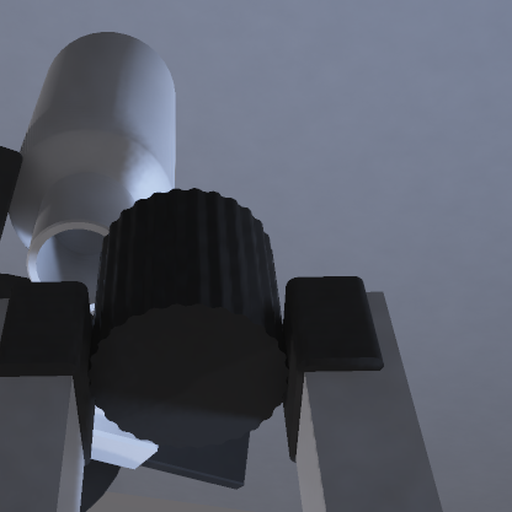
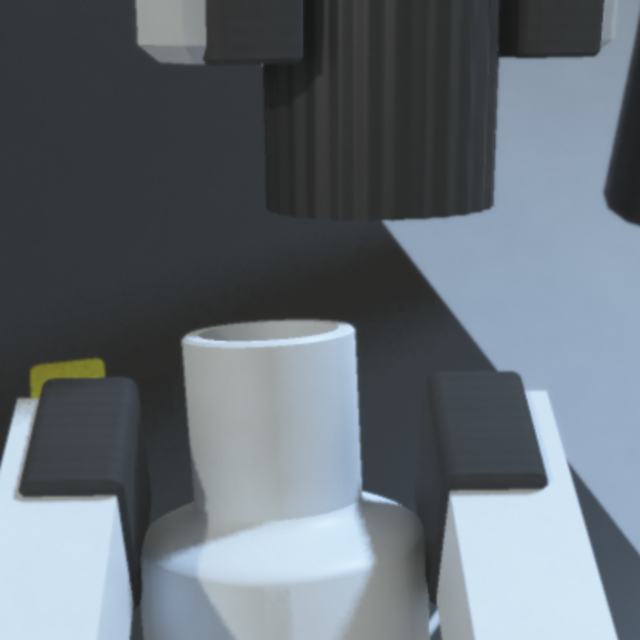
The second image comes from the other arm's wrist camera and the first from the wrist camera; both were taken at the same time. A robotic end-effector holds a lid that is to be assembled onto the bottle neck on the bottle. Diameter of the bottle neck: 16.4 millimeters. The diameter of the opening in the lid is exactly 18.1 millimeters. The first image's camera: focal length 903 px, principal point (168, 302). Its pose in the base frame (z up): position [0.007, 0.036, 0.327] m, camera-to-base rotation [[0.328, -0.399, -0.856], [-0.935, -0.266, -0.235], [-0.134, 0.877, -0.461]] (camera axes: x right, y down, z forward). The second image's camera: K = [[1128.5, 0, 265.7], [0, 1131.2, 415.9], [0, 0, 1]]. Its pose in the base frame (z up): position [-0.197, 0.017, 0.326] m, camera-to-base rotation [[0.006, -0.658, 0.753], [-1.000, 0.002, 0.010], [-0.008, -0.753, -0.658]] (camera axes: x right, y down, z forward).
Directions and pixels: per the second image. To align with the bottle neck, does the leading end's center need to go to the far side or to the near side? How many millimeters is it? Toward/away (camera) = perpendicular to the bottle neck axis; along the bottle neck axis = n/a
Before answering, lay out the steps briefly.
The second image: leading end at (378, 206), bottle neck at (268, 330)
The first image: leading end at (186, 260), bottle neck at (80, 267)
Let g be the gap along the axis, d the offset away from the second image's camera, and s the offset to the right in the second image
s ≈ 11.5 mm
In the second image it looks 12.2 mm out along the axis: 0.99 g + 0.13 d - 0.01 s = 12.2
In the first image it looks -3.4 mm out along the axis: 0.53 g - 0.83 d + 0.17 s = -3.4
Solving: g = 10.7 mm, d = 13.3 mm
=> near side, 13.3 mm

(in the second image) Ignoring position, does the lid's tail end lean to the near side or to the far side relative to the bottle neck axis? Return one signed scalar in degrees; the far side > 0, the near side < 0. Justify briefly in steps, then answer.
If it were straight, the lid would be seen about 89° from end-on
It's seen about 83° from end-on
Its tail end leans 89 - 83 = 6° to the near side, so its leading end points to the far side
=> -6

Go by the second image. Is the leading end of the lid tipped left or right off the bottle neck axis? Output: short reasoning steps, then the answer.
Leading end at (378, 206)
10 mm back along its center line: (379, 106)
If it were straight, that would be at (374, 106)
The difference has a component of 4.2 px right
At about 9.89 px/mm, that's 4.2 / 9.89 = 0.4 mm
Its tail end leans asin(0.4 / 10) = 2° that way, so its leading end points left
=> left

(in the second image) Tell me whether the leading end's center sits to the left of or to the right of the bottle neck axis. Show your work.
Leading end at (378, 206), bottle neck at (268, 330)
Gap along the axis ≈ 10.7 mm
Pushed straight on, it lands at (382, 308)
Its miss has a component of 115.3 px right
Scale that way ≈ 9.99 px/mm
Offset = 115.3 / 9.99 = 11.5 mm
=> right
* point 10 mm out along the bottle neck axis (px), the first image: (74, 304)
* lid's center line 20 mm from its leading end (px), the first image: (188, 361)
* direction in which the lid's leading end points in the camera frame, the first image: [0.01, -0.64, 0.77]
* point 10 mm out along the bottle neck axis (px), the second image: (261, 224)
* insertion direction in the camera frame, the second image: [0.06, 0.98, 0.20]
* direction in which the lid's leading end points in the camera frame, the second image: [0.02, 0.95, 0.30]
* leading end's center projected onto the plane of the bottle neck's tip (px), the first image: (185, 223)

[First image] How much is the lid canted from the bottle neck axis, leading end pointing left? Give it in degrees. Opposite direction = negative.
1

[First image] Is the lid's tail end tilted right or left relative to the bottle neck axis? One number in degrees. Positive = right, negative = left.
1
